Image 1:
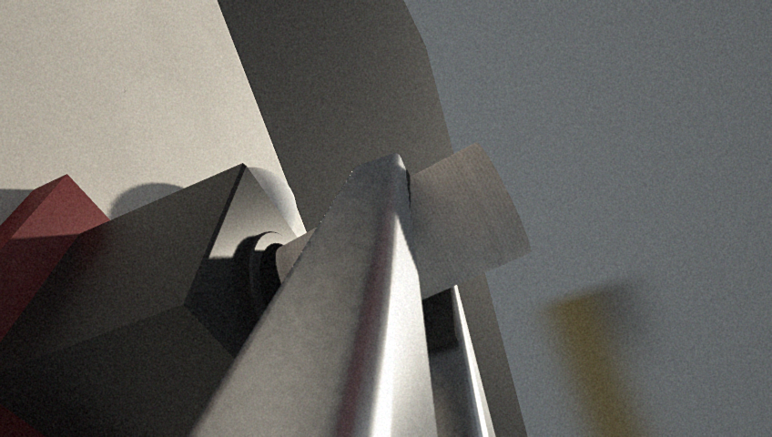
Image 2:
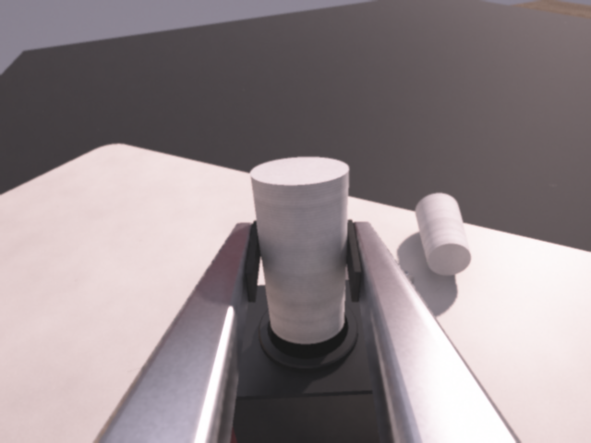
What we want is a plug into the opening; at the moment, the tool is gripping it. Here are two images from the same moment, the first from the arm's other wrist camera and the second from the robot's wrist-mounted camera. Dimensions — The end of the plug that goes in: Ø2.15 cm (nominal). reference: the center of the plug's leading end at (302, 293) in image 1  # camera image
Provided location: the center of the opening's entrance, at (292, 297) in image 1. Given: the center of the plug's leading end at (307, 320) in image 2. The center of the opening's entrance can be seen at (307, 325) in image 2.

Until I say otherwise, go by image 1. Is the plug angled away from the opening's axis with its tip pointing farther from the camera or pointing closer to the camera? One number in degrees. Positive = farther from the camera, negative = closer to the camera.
-10

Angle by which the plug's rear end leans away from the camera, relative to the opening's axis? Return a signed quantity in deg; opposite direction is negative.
10

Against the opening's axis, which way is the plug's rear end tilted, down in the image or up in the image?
Up
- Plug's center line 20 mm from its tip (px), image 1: (395, 248)
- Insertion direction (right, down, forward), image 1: [-0.91, 0.34, 0.26]
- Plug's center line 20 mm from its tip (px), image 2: (303, 254)
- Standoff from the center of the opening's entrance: 2.1 mm
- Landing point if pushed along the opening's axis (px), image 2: (307, 325)
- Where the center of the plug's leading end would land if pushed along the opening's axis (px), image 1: (292, 297)
